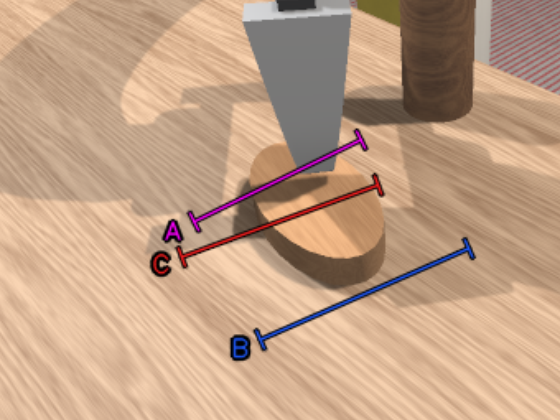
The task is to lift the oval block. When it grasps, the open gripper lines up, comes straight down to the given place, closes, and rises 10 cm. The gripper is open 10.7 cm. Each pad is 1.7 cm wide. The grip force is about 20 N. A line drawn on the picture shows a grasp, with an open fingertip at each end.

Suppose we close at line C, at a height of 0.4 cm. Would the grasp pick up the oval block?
Yes
